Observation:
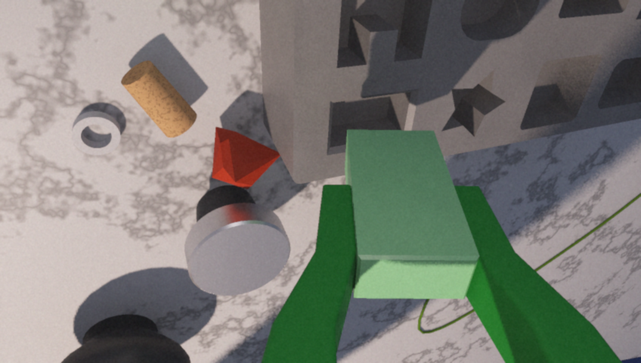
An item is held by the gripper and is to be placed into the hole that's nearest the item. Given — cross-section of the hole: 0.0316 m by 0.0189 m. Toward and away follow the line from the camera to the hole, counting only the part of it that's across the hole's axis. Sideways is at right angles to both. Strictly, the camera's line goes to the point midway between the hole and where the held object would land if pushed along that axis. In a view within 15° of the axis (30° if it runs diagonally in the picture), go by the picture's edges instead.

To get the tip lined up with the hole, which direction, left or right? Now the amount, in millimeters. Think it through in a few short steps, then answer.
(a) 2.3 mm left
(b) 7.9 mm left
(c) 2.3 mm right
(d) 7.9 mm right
Tip at (387, 149), hole at (372, 122)
Gap along the axis ≈ 16.5 mm
Pushed straight in, it lands at (367, 125)
Its miss has a component of 6.1 px left
Scale that way ≈ 2.71 px/mm
Offset = 6.1 / 2.71 = 2.3 mm
Final answer: c

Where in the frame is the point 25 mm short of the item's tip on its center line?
(397, 195)

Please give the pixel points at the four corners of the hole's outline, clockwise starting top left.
(335, 105), (413, 94), (405, 137), (331, 150)

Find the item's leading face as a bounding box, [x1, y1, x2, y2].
[347, 130, 430, 166]

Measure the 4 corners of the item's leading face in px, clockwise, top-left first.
(349, 130), (430, 131), (423, 166), (347, 165)

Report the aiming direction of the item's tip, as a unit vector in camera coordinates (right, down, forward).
[0.00, -0.63, 0.78]
